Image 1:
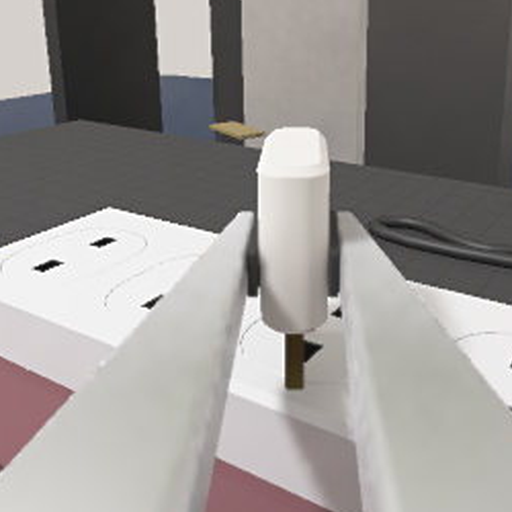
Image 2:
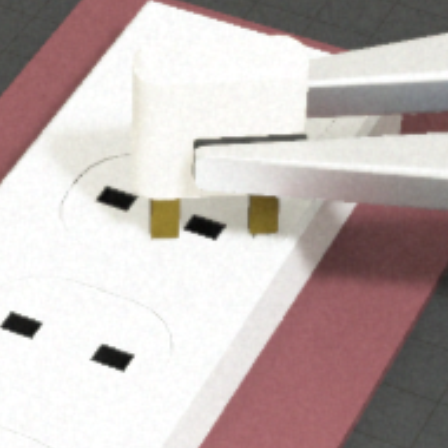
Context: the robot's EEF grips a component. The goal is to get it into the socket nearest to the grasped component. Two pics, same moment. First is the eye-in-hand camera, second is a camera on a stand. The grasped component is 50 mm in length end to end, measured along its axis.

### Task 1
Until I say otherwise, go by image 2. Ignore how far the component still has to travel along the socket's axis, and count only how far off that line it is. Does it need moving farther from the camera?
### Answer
Yes.
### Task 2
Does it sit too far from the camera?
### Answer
No.
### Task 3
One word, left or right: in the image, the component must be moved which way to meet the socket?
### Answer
left
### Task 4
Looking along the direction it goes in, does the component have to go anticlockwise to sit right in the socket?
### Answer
No
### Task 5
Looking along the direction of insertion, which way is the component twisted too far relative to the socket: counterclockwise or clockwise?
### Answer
counterclockwise
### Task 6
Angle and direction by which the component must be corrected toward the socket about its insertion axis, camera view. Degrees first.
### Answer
30.9° clockwise
